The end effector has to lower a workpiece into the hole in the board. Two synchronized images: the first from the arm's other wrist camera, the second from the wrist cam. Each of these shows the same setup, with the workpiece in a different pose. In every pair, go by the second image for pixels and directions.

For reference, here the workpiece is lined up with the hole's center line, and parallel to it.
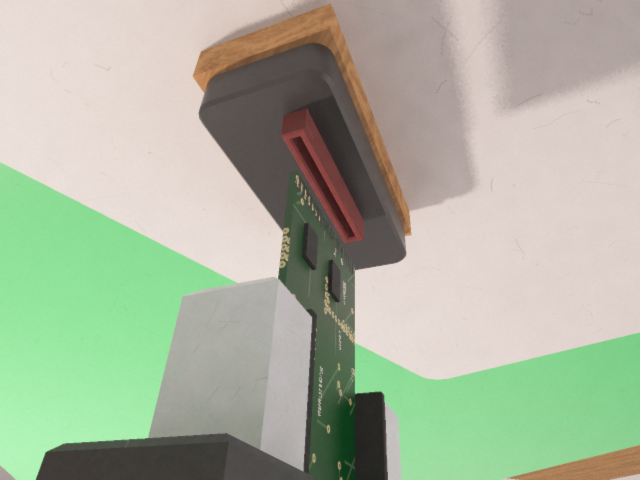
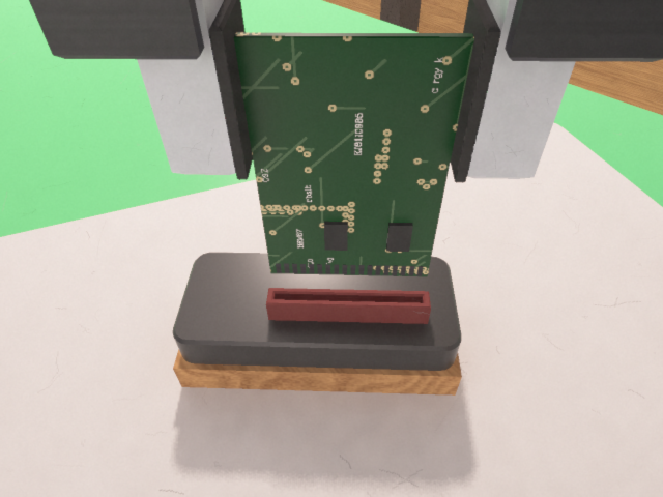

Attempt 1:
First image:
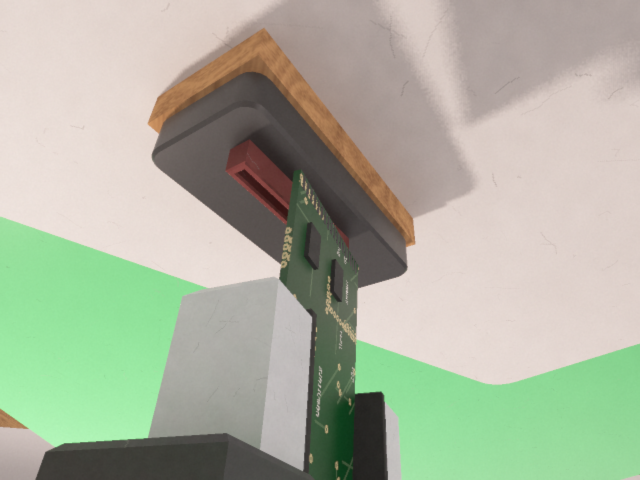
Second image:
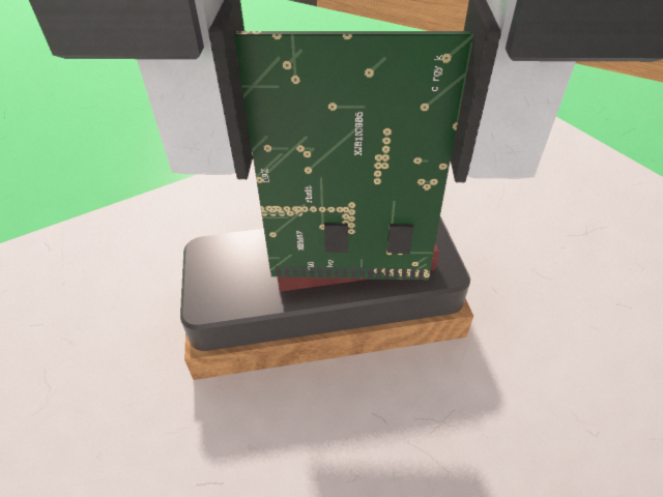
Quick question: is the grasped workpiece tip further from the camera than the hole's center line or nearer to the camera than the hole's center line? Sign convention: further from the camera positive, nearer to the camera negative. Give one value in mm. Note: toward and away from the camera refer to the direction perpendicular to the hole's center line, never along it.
-8.7

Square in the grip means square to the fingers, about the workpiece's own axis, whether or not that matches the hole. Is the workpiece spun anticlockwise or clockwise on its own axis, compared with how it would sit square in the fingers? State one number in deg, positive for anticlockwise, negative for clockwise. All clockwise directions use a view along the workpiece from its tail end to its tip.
0

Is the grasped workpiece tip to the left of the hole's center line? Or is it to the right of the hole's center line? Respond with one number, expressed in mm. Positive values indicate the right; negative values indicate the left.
-1.9

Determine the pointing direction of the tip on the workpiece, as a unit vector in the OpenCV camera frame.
[0.02, 0.71, 0.70]

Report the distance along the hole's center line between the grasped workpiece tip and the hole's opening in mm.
1.4 mm

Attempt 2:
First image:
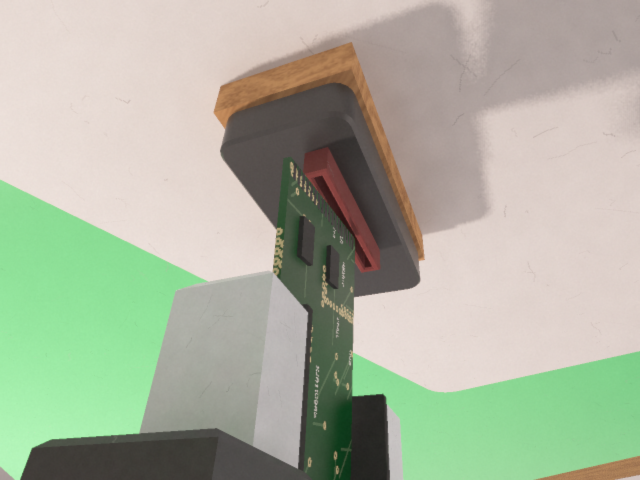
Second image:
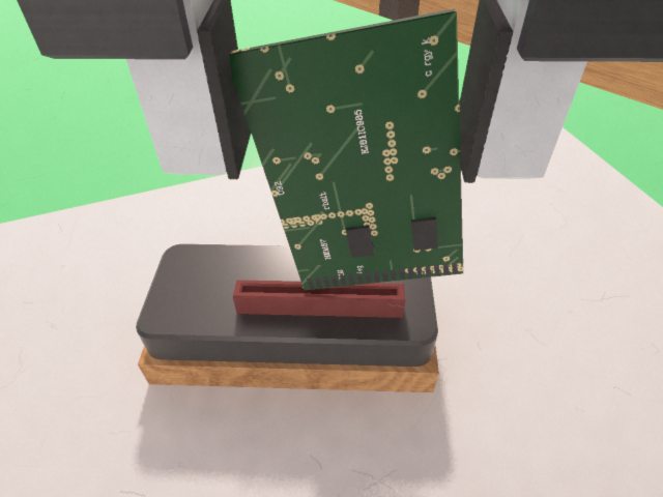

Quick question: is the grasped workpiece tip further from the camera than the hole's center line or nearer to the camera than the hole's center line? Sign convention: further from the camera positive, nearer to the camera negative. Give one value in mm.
-0.1

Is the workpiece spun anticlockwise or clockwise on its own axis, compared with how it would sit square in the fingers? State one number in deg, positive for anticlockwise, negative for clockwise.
0

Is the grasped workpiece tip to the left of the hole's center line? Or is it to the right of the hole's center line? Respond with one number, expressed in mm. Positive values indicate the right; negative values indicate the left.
15.2

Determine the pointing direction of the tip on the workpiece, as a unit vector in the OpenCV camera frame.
[0.19, 0.74, 0.65]

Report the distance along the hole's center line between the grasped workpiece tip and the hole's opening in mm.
4.2 mm
